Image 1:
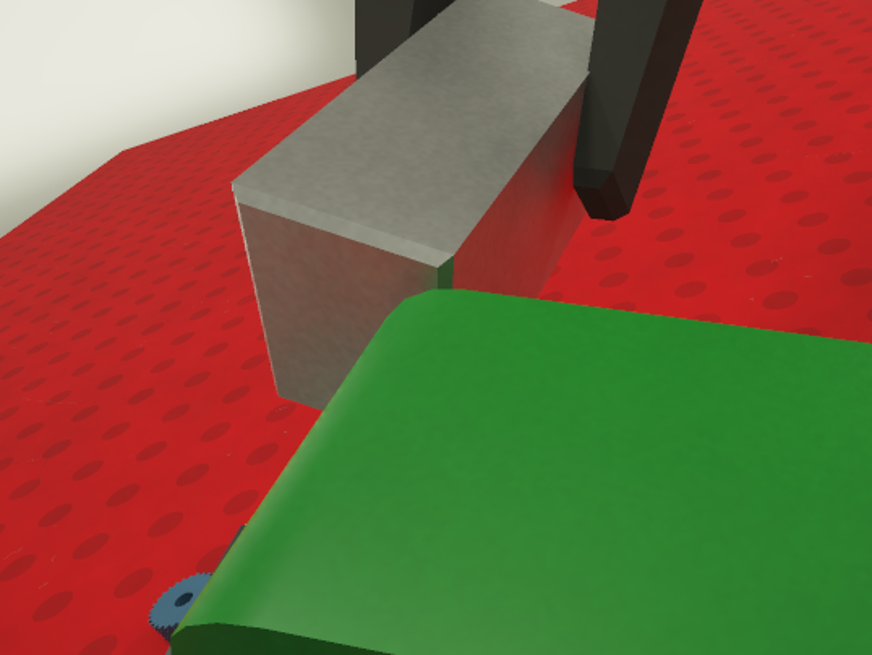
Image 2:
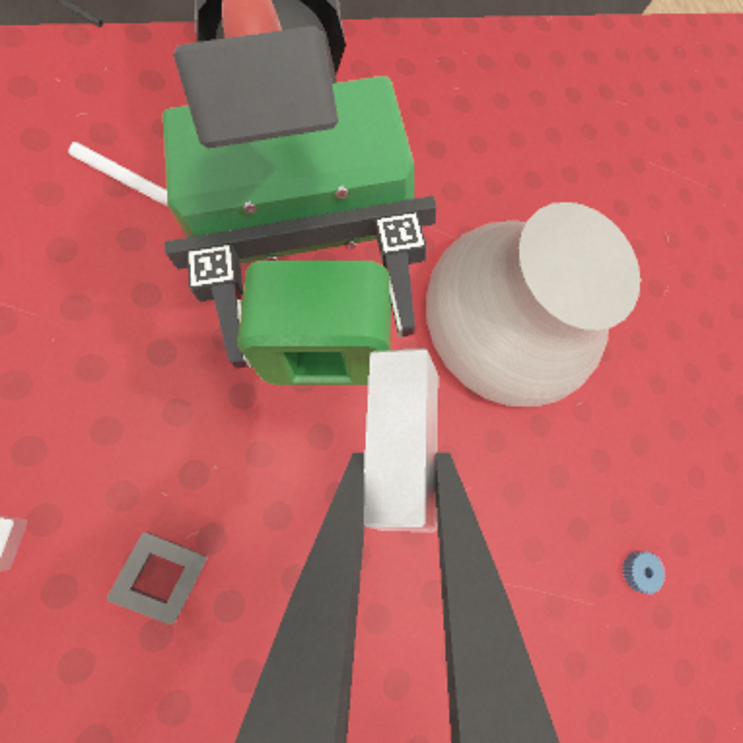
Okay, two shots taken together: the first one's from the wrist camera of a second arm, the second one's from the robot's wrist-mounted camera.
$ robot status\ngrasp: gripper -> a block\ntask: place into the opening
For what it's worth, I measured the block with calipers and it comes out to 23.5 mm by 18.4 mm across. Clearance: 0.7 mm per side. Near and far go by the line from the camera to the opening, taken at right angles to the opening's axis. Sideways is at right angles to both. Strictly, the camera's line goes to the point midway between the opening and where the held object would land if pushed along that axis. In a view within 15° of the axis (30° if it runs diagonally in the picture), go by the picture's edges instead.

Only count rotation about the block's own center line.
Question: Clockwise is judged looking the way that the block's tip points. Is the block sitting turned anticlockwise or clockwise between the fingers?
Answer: Anticlockwise
